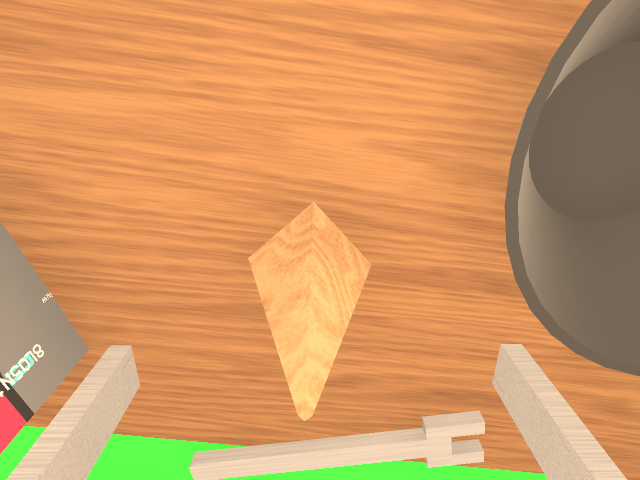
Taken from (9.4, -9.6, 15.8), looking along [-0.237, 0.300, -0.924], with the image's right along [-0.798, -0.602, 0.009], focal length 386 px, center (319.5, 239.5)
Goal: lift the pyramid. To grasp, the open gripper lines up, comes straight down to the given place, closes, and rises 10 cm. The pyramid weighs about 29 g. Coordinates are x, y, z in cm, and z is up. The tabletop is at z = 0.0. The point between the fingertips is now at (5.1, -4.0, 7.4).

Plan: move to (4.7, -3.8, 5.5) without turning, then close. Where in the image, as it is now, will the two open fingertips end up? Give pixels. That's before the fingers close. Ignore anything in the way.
(169, 333) and (472, 332)

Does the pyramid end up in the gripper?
Yes.
